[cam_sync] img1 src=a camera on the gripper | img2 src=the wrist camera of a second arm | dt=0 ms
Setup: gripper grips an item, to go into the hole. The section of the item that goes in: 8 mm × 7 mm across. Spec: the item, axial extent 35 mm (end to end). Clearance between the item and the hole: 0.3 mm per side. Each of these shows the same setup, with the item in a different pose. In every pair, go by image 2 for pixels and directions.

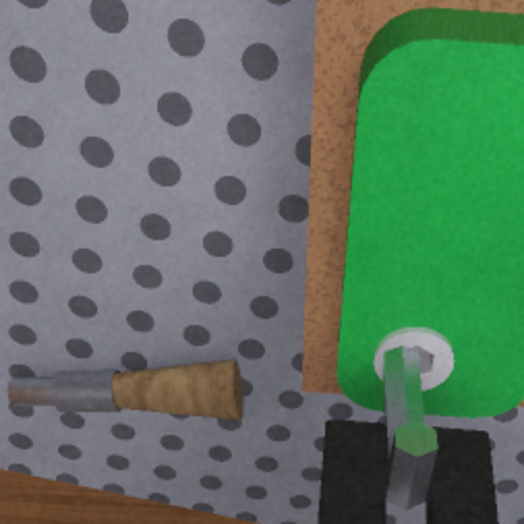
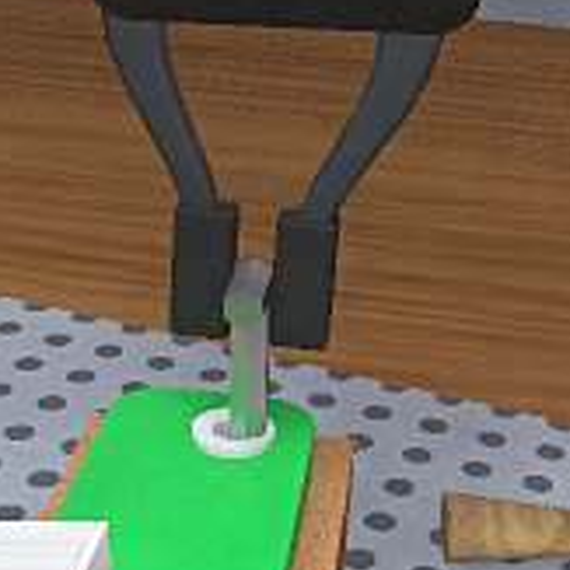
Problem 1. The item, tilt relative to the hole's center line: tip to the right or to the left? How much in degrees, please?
right, 1.7°
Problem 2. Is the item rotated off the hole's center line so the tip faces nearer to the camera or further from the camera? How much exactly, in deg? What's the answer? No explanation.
nearer, 1.7°
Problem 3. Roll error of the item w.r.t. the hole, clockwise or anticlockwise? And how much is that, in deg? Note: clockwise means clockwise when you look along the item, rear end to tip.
0.0°

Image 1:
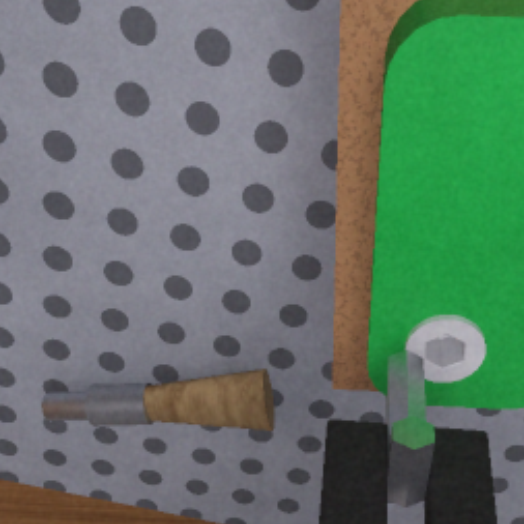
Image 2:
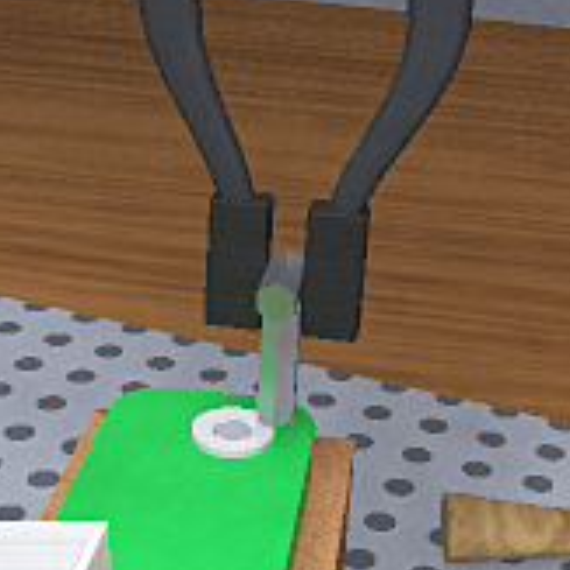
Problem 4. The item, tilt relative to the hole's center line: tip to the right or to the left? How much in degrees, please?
0.0°
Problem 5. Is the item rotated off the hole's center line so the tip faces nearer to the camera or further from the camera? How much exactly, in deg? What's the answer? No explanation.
0.0°
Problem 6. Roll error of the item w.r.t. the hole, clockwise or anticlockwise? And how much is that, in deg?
clockwise, 1.1°

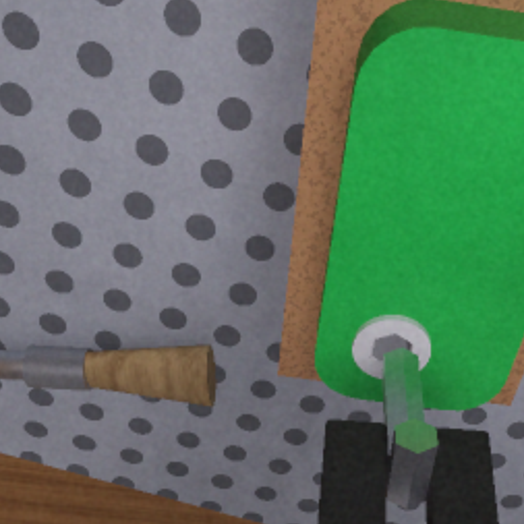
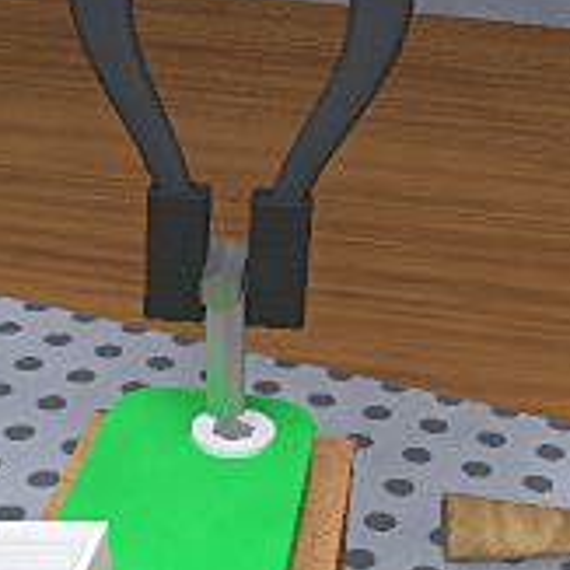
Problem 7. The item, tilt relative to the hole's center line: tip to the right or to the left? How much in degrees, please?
right, 2.6°
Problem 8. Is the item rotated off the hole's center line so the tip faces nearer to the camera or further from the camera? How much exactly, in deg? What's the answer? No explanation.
nearer, 0.5°
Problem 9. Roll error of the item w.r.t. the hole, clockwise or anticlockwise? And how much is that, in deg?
anticlockwise, 4.1°

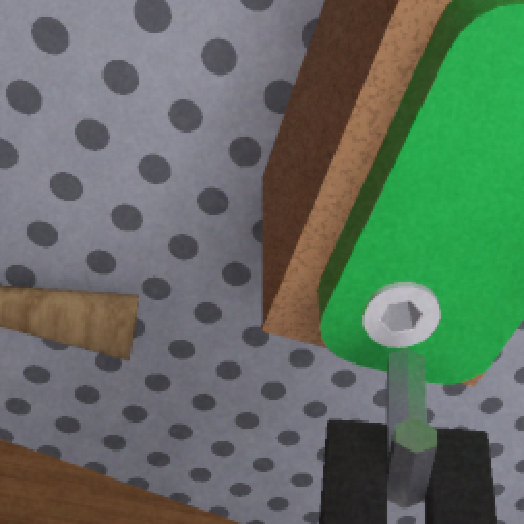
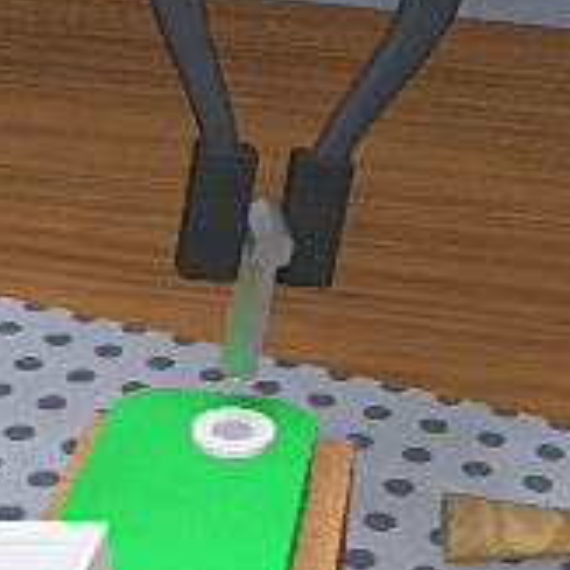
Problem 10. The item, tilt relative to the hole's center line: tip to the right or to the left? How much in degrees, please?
left, 6.3°
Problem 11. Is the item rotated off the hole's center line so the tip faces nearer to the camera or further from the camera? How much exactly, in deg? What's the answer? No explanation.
nearer, 0.8°
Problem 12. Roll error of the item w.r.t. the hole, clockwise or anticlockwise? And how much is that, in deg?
anticlockwise, 17.4°
